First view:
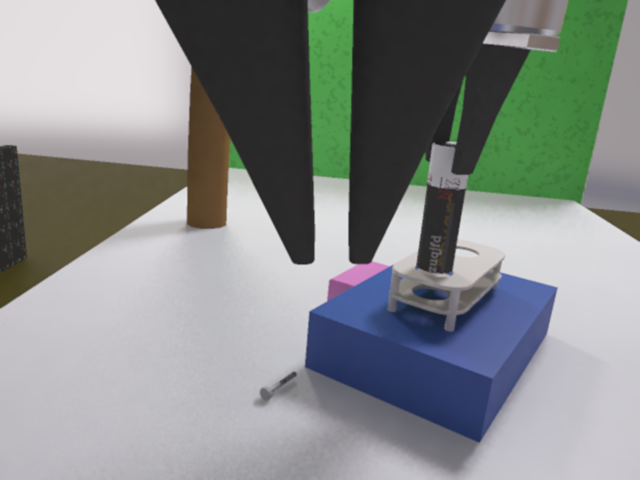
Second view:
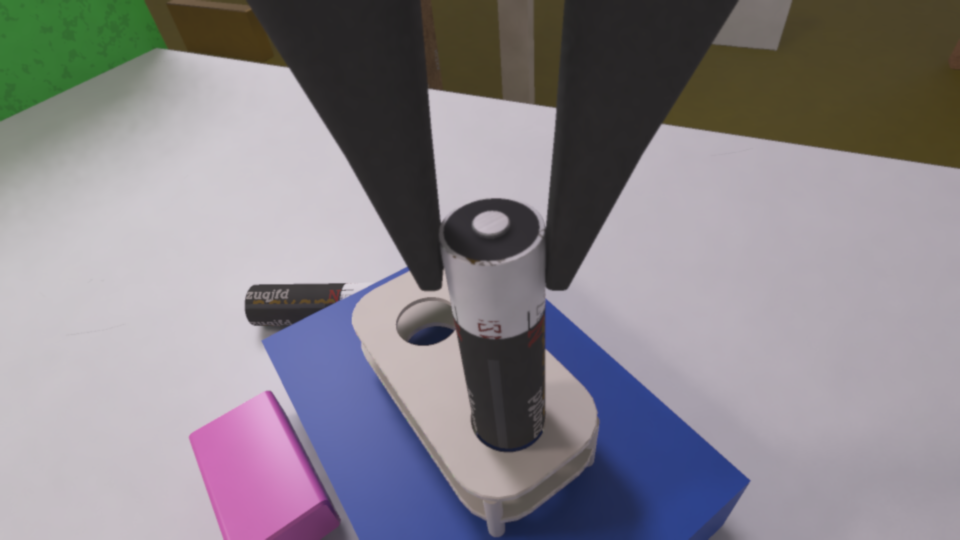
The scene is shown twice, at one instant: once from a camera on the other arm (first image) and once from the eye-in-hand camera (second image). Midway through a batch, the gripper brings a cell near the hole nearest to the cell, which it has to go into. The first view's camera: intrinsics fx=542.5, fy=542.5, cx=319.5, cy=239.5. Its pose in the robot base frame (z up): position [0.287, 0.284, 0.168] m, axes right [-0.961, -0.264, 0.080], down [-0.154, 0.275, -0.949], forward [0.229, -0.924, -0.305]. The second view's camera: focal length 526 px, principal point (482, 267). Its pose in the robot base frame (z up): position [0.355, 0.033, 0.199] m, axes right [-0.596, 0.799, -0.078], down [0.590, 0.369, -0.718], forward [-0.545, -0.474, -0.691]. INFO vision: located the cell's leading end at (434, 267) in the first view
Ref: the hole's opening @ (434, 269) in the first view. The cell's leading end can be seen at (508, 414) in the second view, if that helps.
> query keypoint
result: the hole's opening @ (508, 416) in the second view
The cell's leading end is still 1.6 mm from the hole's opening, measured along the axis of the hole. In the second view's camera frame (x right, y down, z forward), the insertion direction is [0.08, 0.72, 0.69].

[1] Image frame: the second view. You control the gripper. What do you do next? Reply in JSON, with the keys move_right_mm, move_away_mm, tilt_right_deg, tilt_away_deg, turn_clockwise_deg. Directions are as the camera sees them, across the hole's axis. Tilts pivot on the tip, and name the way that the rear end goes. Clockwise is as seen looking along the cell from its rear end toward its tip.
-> {"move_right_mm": -0.2, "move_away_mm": 0.4, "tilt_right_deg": 0, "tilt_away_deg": 0, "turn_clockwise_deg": 0}
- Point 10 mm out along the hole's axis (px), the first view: (436, 253)
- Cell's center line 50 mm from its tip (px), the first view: (447, 181)
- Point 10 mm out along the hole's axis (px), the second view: (506, 397)
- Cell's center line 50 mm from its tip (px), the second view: (497, 296)
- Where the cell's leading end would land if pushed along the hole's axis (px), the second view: (509, 417)
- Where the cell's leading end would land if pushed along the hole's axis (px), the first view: (433, 270)
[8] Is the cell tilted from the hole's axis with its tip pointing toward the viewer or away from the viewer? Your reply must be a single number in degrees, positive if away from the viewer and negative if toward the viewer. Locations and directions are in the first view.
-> 0
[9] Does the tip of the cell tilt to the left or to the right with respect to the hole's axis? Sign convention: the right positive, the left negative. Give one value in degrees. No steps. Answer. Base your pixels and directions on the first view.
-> 0
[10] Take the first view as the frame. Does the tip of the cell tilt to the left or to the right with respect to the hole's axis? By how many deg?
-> 0°
